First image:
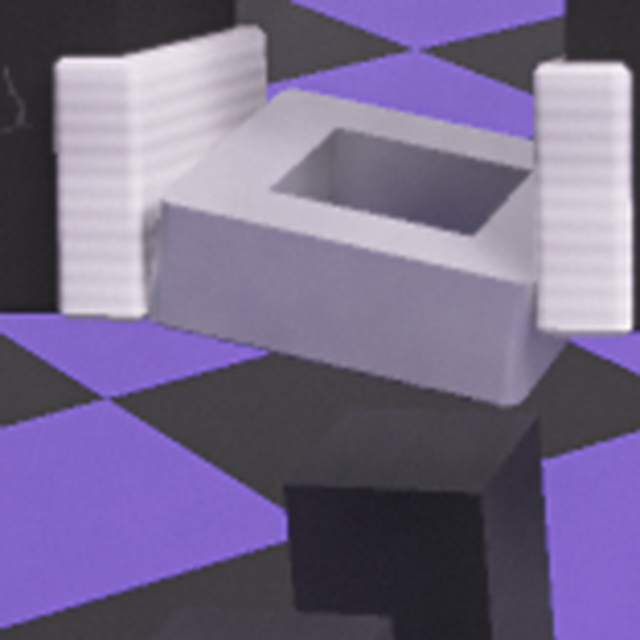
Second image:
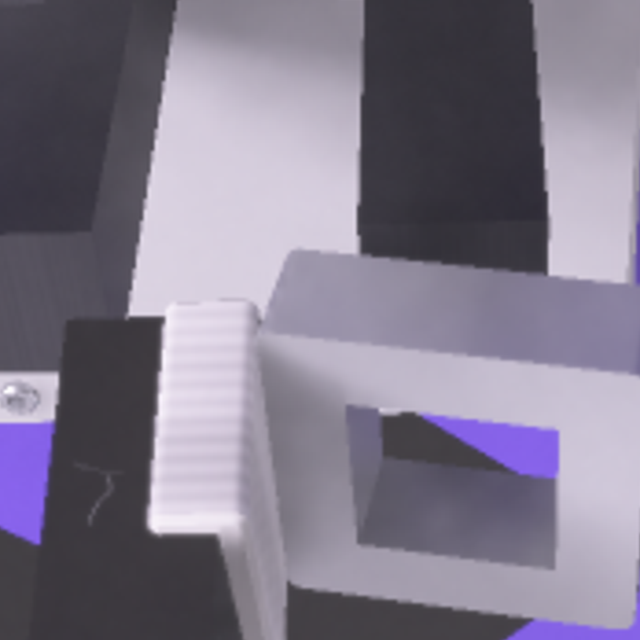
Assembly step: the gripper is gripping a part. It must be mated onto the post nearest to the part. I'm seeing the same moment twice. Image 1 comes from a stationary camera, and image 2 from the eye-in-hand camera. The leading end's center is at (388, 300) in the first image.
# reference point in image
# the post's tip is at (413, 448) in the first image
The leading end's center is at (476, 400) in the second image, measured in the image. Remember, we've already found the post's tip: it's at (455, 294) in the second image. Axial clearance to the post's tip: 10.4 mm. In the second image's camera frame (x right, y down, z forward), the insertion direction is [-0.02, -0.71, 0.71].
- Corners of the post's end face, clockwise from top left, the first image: (349, 406), (538, 414), (481, 493), (283, 484)
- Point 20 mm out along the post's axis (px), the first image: (390, 172)
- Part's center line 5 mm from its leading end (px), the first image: (396, 232)
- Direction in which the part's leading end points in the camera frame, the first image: [-0.13, 0.95, 0.28]
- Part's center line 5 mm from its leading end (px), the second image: (463, 450)
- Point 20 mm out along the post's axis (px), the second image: (459, 488)
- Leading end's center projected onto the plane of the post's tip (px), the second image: (473, 305)
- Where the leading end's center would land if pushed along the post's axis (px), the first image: (399, 441)

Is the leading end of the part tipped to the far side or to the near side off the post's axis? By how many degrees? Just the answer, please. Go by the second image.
Near side, 0.6°

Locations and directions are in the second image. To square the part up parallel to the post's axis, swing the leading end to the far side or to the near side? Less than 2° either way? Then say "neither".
neither

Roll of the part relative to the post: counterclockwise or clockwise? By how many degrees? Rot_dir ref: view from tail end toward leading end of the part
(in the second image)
0.0°

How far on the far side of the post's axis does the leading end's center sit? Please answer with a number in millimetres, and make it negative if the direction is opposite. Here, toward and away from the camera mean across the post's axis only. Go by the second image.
1

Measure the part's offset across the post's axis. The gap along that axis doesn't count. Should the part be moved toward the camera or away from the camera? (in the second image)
toward the camera
